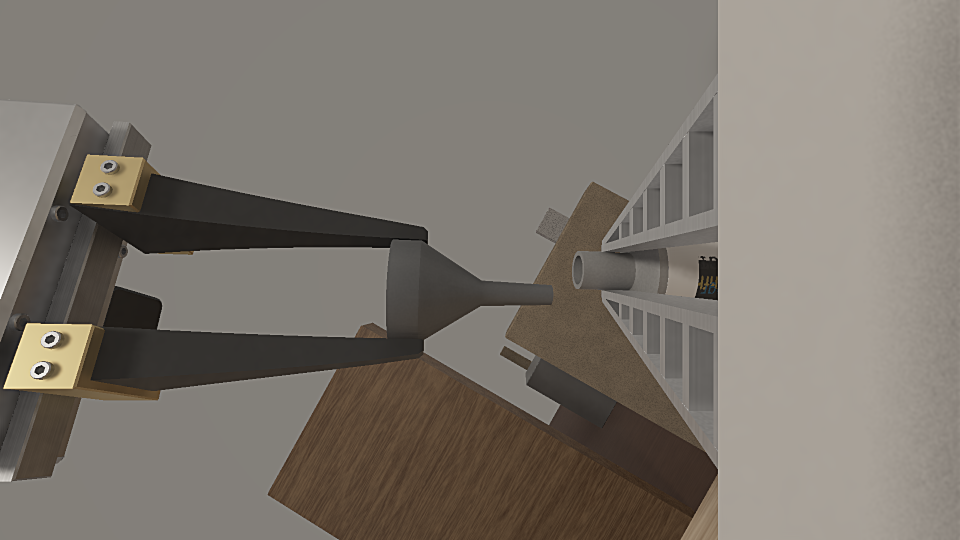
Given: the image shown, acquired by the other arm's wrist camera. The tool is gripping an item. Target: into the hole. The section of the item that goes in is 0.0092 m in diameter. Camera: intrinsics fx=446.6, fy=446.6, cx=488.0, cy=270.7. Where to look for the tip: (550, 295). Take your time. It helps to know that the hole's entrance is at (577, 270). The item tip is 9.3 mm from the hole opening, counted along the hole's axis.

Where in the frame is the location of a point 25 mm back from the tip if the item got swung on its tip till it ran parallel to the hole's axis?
(482, 293)
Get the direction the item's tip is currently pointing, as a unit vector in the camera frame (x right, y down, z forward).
[0.99, 0.03, 0.12]
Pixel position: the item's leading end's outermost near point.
(553, 295)
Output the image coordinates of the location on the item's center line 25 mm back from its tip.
(482, 293)
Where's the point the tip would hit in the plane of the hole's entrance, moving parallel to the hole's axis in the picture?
(575, 295)
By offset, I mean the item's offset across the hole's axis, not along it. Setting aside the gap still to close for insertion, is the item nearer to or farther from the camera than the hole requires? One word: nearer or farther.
farther
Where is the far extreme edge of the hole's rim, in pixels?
(573, 270)
